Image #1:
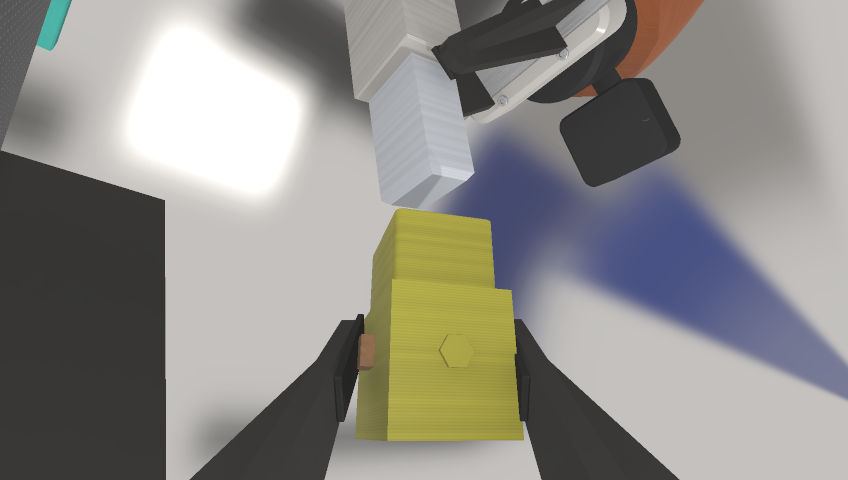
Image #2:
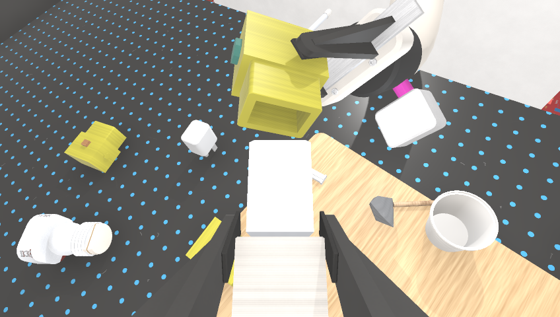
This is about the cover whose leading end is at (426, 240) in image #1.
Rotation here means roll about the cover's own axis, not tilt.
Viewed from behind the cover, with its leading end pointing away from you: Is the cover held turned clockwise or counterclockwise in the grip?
clockwise

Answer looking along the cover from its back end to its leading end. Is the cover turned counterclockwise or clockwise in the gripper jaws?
clockwise

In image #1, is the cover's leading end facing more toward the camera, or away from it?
away

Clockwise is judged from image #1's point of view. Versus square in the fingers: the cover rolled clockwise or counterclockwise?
clockwise

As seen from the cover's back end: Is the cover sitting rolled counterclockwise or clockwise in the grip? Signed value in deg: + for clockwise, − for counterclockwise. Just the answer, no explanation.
+17
